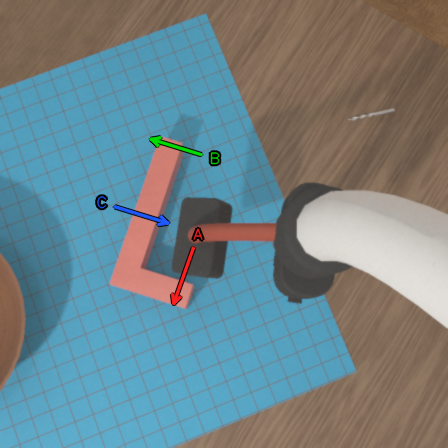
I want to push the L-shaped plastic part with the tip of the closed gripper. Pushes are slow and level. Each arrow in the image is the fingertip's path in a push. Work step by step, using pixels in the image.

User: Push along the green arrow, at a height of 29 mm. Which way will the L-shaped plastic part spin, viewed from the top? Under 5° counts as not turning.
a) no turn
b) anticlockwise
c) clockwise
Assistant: Center of mass: [152, 233]
Path: [200, 154] to [151, 139]
Looking along the push, its line passes 89 mm right of the center of mass.
Pushing on the right turns it counterclockwise.
Answer: b
